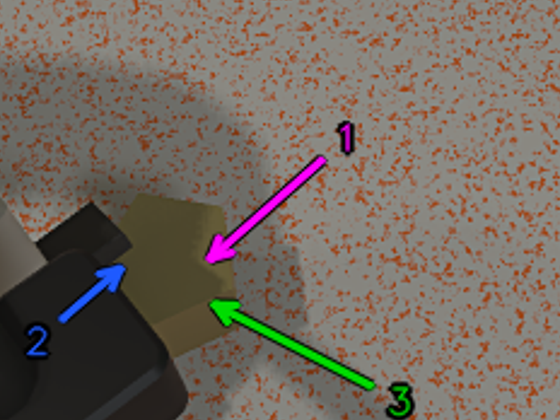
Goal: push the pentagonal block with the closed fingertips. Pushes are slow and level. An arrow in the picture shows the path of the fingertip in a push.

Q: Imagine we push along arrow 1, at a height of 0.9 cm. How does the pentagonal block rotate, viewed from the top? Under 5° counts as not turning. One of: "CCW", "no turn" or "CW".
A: no turn
